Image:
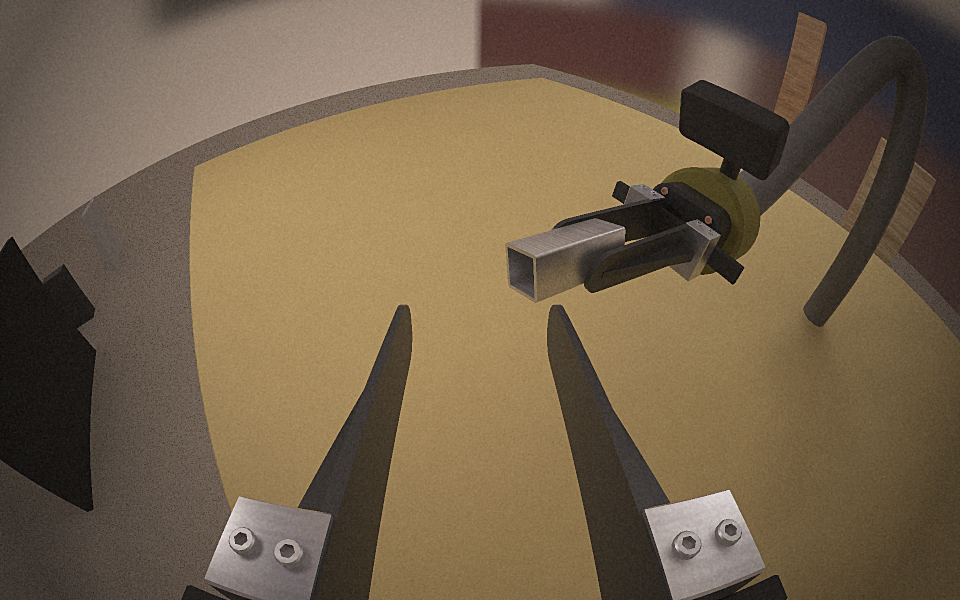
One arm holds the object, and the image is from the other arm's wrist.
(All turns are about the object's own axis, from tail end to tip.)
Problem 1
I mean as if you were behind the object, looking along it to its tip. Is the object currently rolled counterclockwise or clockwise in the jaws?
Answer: clockwise

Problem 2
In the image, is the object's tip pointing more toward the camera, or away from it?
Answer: toward
